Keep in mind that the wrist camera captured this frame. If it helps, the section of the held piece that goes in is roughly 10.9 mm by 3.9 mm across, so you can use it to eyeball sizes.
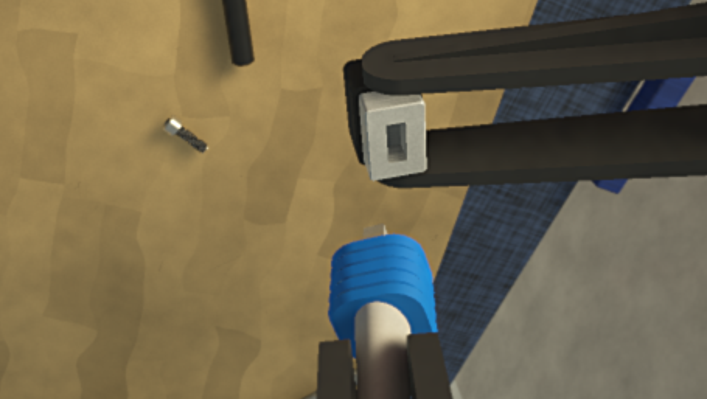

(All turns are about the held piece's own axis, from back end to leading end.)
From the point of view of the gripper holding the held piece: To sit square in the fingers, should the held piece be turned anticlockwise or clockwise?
Clockwise
